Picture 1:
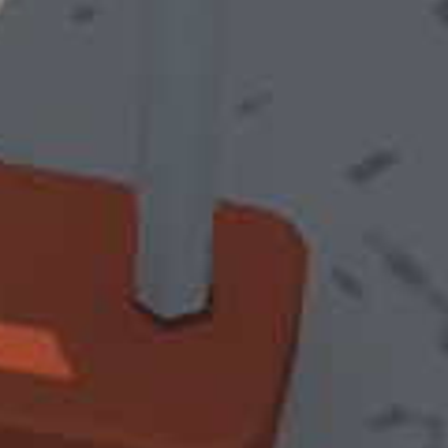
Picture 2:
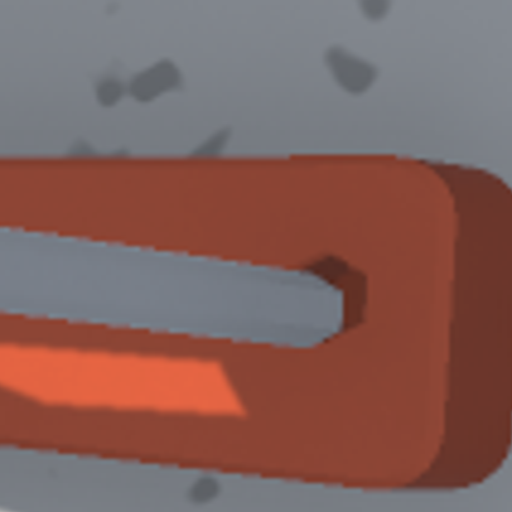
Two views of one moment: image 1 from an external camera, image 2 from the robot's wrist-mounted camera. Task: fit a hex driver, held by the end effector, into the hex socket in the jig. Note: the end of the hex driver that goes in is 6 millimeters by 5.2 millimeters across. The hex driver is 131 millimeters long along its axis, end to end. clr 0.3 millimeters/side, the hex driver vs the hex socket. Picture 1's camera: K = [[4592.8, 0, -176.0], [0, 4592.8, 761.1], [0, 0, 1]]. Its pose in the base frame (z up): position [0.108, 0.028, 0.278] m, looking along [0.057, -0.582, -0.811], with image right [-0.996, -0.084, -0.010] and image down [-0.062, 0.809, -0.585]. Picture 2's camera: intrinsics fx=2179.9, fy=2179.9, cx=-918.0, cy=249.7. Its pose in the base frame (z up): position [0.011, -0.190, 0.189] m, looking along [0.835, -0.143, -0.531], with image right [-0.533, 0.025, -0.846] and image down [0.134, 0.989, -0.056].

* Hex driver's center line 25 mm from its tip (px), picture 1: [181, 52]
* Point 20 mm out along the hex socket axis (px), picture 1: [189, 114]
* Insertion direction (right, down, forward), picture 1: [0.01, 0.58, 0.81]
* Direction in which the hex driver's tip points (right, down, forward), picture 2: [0.86, 0.09, 0.50]
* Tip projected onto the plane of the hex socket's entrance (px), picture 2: [322, 312]
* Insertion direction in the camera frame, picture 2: [0.85, 0.06, 0.53]
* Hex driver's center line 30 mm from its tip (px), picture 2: [74, 279]
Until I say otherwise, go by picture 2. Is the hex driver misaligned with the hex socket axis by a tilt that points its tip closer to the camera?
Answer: Yes
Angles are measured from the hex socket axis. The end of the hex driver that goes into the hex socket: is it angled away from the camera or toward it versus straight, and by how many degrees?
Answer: Toward the camera, 2.0°
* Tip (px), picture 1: [172, 294]
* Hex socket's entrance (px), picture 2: [323, 296]
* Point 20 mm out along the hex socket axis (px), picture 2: [179, 284]
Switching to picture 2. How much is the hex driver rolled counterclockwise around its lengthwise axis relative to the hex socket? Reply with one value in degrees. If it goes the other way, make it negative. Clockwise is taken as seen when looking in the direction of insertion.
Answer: 1.5
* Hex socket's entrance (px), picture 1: [175, 295]
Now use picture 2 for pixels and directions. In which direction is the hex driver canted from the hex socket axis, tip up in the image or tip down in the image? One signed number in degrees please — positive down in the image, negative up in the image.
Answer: 1.9
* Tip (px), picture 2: [312, 311]
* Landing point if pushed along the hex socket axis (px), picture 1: [171, 307]
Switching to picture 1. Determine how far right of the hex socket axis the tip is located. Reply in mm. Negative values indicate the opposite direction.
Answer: 0
